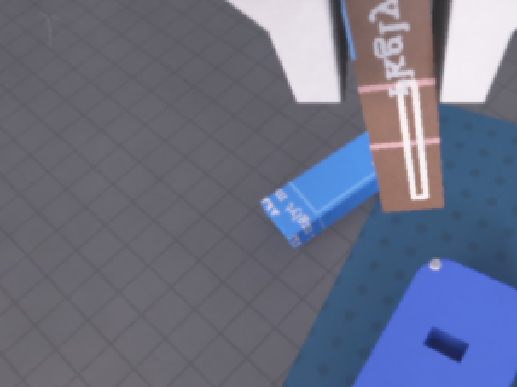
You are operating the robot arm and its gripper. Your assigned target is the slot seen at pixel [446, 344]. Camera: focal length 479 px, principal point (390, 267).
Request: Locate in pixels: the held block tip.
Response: (413, 200)
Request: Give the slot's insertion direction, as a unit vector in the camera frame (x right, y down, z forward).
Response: [0.06, 0.40, 0.91]
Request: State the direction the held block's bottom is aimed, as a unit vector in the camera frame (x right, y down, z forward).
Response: [0.14, 0.63, 0.77]
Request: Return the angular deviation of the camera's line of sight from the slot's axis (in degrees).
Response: 15
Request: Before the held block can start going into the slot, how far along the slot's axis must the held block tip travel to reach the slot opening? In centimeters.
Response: Hard to tell from nearly end-on: roughly 7 to 8.9 cm. A look from the side would help.
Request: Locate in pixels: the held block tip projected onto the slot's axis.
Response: (462, 255)
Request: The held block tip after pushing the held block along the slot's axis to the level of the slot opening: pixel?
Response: (416, 306)
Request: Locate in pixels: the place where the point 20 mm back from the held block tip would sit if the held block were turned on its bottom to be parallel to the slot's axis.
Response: (411, 147)
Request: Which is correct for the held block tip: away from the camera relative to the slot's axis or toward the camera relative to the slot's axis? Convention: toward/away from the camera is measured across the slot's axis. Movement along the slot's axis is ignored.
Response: Away
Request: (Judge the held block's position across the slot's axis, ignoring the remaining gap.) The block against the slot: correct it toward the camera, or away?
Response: toward the camera
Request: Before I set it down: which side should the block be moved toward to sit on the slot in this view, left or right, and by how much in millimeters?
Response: Right, 12 millimeters
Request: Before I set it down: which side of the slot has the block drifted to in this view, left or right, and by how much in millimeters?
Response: Left, 12 millimeters
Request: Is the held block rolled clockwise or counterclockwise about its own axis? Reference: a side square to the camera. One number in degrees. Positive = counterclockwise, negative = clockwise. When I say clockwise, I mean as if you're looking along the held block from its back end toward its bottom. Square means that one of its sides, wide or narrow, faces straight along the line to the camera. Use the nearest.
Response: -5
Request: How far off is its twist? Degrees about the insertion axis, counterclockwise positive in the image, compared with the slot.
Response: +29
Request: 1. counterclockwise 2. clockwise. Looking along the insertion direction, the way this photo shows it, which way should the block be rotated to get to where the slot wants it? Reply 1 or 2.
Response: 2
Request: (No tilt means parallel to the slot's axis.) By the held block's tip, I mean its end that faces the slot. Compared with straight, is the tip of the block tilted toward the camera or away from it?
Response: The tip is tilted 15° toward the camera.
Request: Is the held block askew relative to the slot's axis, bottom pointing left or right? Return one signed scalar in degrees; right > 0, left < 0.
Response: 6
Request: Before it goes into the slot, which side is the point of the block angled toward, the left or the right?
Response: It's angled toward the right.
